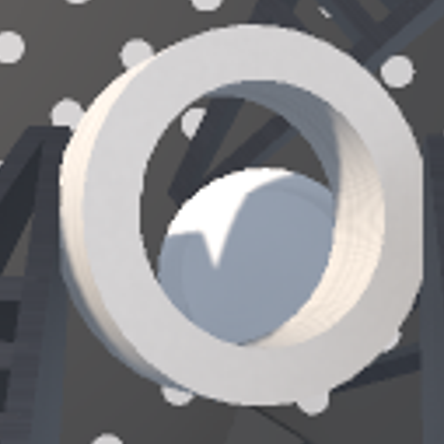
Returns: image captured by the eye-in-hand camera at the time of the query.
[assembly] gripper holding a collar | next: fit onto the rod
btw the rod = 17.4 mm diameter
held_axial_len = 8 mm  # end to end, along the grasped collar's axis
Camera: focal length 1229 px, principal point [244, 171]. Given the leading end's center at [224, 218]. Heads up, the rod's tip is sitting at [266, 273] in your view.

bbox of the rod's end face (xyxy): [182, 189, 350, 358]
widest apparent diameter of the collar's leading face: 351 px
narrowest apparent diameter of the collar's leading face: 323 px
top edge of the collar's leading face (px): [227, 45]
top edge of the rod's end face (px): [266, 189]
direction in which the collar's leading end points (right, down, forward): [-0.39, 0.08, 0.92]

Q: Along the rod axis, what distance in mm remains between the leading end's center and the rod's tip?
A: Unclear from nearly end-on: roughly 5 to 16 mm. A look from the side would settle it.
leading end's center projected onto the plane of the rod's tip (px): [224, 228]
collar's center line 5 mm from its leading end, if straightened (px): [224, 211]

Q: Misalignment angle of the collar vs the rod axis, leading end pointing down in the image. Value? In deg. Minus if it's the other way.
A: -2.6

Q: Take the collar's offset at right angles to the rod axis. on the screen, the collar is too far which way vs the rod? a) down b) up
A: b

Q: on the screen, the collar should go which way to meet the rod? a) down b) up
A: a

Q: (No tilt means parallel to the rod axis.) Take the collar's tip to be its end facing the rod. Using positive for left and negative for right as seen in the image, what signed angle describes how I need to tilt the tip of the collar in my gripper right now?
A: -22.4°

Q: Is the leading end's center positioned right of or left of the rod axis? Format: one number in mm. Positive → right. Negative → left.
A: -3.3
